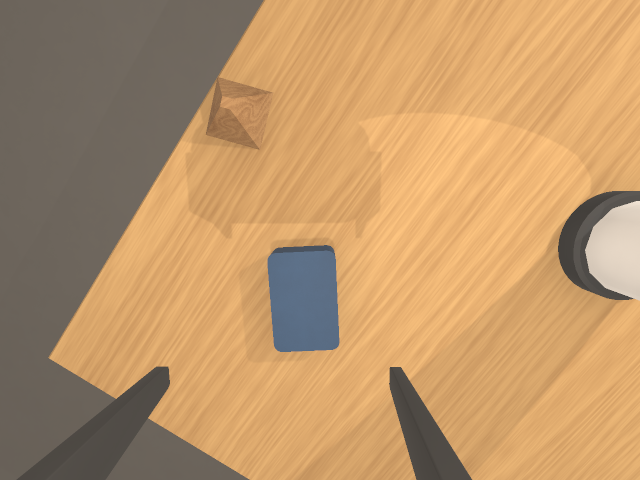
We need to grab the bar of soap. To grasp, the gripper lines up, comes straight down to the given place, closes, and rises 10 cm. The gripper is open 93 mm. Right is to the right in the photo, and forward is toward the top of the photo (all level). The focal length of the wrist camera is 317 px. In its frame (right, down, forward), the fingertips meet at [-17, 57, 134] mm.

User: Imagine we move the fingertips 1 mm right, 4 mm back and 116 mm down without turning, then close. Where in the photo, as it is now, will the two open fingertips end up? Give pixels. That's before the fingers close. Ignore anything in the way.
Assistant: [242, 294] and [360, 294]

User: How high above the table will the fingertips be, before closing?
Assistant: 33 mm

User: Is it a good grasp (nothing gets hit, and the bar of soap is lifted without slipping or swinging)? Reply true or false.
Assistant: false

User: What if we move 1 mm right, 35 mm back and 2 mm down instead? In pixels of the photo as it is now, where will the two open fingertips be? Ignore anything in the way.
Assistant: [179, 445] and [387, 446]

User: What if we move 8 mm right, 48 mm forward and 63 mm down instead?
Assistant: [228, 240] and [384, 240]

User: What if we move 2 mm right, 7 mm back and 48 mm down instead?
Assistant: [212, 338] and [374, 338]

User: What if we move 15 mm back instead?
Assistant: [171, 406] and [388, 407]

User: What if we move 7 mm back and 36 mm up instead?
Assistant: [115, 462] and [412, 464]

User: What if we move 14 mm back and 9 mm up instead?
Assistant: [160, 420] and [393, 421]

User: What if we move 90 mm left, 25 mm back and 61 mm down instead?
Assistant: [75, 354] and [223, 354]

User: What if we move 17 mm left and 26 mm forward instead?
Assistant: [122, 317] and [349, 318]
